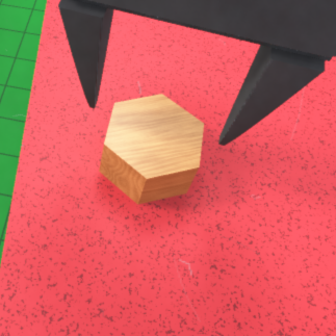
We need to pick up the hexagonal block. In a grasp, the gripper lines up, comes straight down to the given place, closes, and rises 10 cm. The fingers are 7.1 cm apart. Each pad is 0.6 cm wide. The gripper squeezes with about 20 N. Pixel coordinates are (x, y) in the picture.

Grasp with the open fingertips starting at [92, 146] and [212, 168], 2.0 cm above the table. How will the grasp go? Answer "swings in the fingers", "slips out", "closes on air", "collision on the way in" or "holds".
holds
